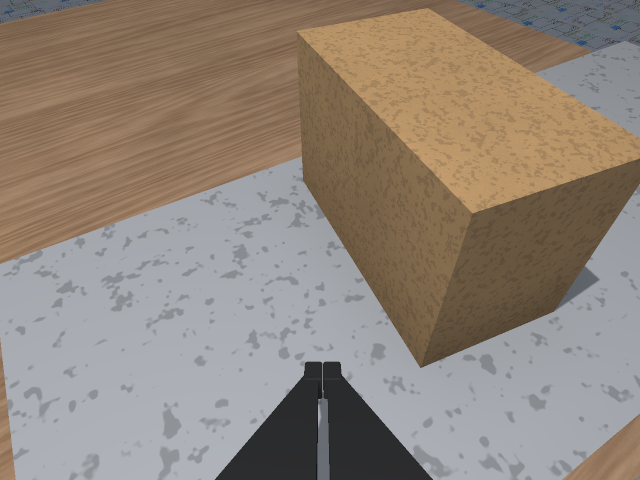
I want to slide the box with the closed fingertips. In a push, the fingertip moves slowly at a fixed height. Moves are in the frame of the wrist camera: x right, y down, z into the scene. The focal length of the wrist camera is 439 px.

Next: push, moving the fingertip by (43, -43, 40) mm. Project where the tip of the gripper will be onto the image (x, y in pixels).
(418, 248)

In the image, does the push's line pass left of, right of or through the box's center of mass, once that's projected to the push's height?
Right of it

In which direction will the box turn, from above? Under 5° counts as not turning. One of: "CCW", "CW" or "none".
CCW
